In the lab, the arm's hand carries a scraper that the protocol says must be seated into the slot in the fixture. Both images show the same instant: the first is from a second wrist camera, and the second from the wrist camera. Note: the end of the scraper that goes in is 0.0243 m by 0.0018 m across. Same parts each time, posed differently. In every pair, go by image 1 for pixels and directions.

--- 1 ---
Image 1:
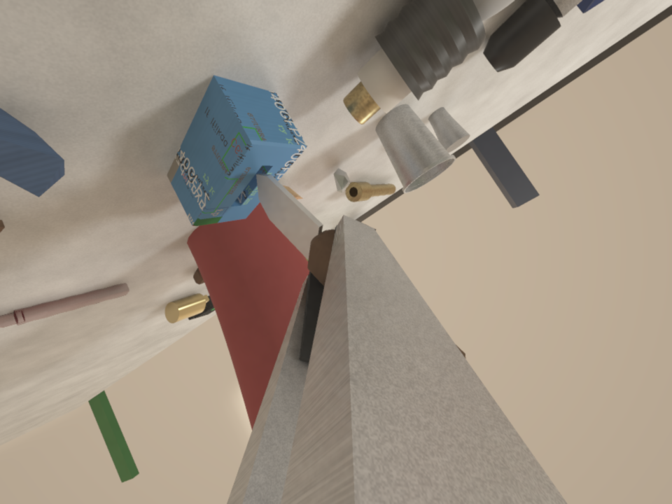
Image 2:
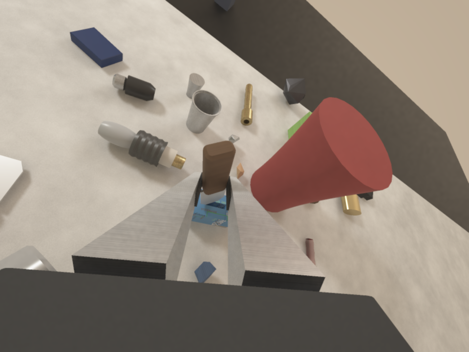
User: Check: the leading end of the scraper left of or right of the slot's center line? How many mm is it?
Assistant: 2.8 mm right
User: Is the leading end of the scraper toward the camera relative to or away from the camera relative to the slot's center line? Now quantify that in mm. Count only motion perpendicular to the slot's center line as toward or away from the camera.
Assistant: 1.9 mm toward
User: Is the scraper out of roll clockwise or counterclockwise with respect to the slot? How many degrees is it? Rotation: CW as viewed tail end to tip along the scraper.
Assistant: 25.7° counterclockwise
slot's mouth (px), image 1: (250, 187)
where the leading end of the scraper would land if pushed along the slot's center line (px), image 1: (255, 182)
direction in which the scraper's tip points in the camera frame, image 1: [-0.67, -0.66, 0.33]

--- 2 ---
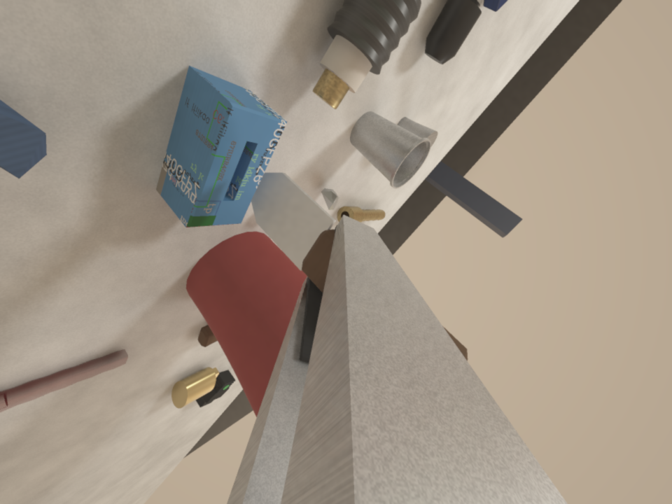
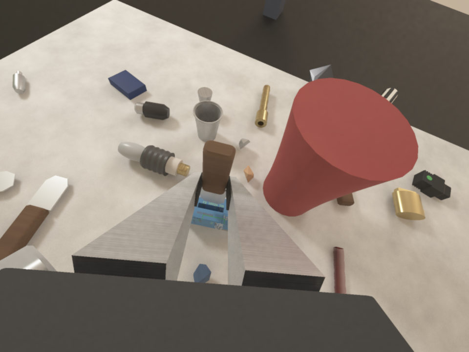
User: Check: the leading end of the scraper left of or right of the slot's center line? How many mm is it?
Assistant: 1.5 mm right
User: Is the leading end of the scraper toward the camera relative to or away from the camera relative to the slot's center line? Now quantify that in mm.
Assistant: 2.2 mm away
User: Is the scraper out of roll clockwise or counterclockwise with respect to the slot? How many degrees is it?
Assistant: 1.5° clockwise
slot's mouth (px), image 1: (239, 173)
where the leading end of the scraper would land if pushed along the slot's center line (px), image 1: (245, 173)
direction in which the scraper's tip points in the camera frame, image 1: [-0.67, -0.66, 0.33]

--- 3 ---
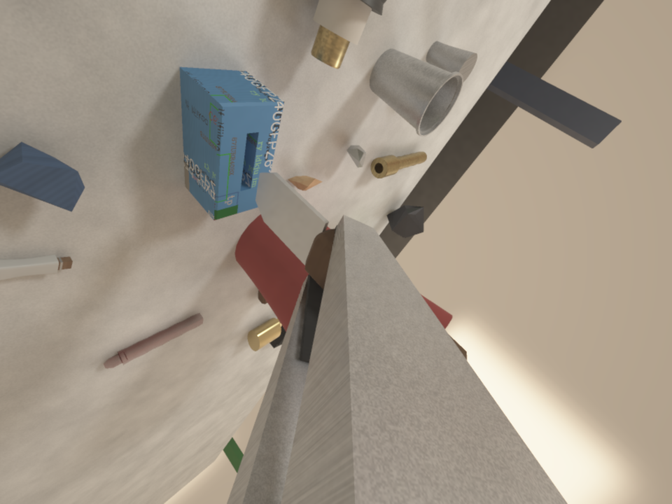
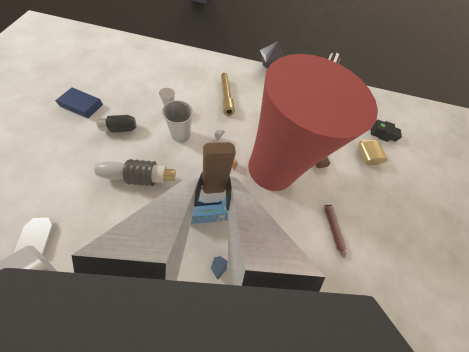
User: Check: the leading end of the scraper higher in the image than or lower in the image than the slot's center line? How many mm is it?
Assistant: 4.2 mm lower
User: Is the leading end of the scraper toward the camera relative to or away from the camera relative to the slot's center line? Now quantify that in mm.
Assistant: 1.4 mm toward
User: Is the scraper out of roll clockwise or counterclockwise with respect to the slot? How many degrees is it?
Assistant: 0.4° counterclockwise
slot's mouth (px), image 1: (249, 163)
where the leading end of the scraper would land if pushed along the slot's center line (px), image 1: (240, 168)
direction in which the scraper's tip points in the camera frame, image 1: [-0.67, -0.66, 0.33]
